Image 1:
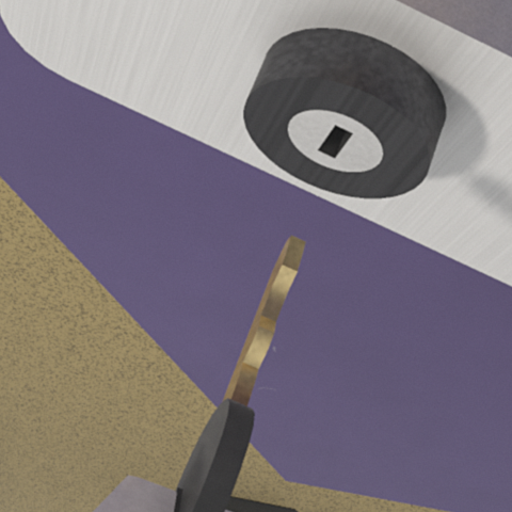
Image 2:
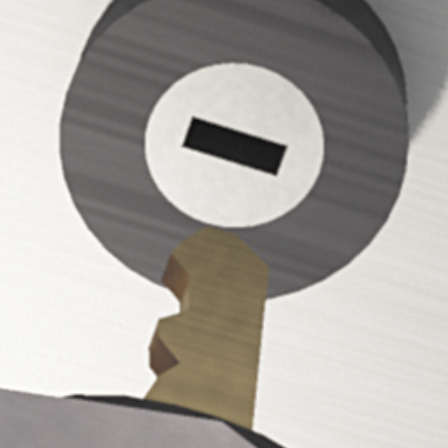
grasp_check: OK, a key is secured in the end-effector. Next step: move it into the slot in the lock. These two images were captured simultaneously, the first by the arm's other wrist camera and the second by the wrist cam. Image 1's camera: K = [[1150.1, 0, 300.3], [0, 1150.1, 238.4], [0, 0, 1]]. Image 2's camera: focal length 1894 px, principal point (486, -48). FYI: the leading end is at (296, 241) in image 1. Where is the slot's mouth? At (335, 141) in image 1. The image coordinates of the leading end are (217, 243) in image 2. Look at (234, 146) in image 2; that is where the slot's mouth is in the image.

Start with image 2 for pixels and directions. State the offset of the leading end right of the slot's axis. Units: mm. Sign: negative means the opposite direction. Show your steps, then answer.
Leading end at (217, 243), slot at (234, 146)
Gap along the axis ≈ 15.3 mm
Pushed straight in, it lands at (232, 147)
Its miss has a component of 1.7 px left
Scale that way ≈ 14.24 px/mm
Offset = 1.7 / 14.24 = 0.1 mm
Answer: -0.1
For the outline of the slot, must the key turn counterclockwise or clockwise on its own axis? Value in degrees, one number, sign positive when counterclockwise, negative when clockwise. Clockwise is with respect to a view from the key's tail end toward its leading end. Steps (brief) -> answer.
Across its leading end, its midline runs from (202, 238) to (232, 247)
Matched to the slot, that would run from (202, 238) to (232, 247)
So it's rolled about 0°
Answer: 0
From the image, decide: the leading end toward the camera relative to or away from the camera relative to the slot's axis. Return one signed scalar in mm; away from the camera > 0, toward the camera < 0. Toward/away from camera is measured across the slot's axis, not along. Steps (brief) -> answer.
Image 2: leading end at (217, 243), slot at (234, 146)
Image 1: leading end at (296, 241), slot at (335, 141)
Let g be the gap along the axis, d the offset away from image 2's camera, and s the offset to the right in image 2
s ≈ -0.1 mm
In image 2 it looks 6.2 mm out along the axis: 0.4 g + 0.92 d = 6.2
In image 1 it looks 12.8 mm out along the axis: 0.84 g + 0.01 d + 0.54 s = 12.8
Solving: g = 15.3 mm, d = 0.1 mm
Answer: 0.1
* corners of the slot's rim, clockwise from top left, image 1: (335, 124), (353, 133), (335, 158), (317, 150)
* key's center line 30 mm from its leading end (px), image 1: (208, 472)
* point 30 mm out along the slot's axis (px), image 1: (255, 349)
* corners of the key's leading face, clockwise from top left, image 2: (207, 225), (236, 234), (227, 261), (197, 252)
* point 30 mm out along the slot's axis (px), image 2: (200, 360)
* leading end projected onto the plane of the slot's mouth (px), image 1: (334, 141)
